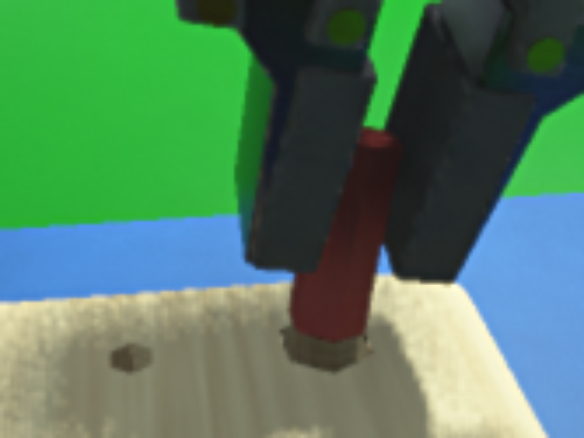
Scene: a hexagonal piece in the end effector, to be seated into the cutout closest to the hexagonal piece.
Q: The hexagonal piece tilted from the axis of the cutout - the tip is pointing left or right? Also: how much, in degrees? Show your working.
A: Tip at [324, 327]
30 mm back along its center line: [358, 146]
If it were straight, that would be at [333, 161]
The difference has a component of 24.2 px right
At about 6.79 px/mm, that's 24.2 / 6.79 = 3.6 mm
Its top leans asin(3.6 / 30) = 7° that way, so its tip points left
So: Left, 7°
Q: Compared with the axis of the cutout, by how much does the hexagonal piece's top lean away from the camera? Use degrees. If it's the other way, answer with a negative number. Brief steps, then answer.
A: If it were straight, the hexagonal piece would be seen about 52° from end-on
It's seen about 66° from end-on
Its top leans 66 - 52 = 14° away from the camera, so its tip points toward the camera
So: 14
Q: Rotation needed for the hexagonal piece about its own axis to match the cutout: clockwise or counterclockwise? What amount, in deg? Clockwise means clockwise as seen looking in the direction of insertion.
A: 0°
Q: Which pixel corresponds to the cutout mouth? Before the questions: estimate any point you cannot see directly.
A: [325, 341]
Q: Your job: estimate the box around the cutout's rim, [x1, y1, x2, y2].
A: [282, 314, 369, 370]
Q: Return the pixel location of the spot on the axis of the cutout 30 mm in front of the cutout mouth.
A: [334, 178]
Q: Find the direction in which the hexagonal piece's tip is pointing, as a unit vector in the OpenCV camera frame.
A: [-0.15, 0.94, 0.30]
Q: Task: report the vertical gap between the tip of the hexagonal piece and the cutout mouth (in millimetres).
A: 2.8 mm
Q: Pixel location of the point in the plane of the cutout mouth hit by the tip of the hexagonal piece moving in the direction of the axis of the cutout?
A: [324, 340]
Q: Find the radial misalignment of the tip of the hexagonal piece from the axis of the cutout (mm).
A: 0.3 mm
